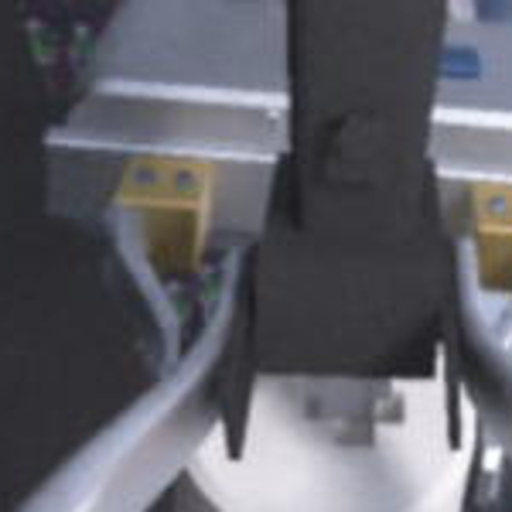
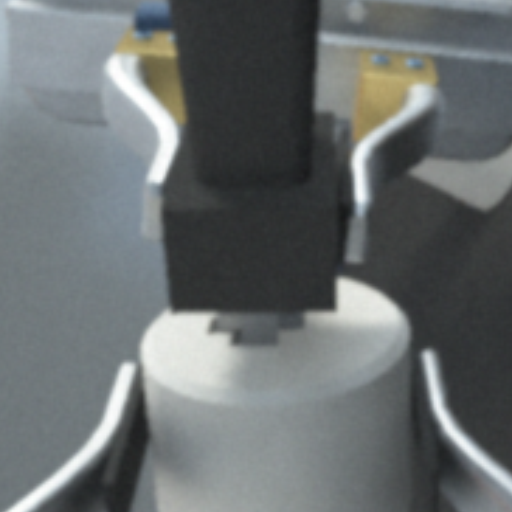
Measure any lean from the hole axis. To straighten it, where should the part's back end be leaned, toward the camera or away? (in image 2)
It should be leaned away from the camera.
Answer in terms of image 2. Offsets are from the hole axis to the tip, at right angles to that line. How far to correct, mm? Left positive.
2.0 mm
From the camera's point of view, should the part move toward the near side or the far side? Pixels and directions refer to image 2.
Toward the far side.
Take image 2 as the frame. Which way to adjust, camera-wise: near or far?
Far.
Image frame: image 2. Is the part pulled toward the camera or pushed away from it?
pulled
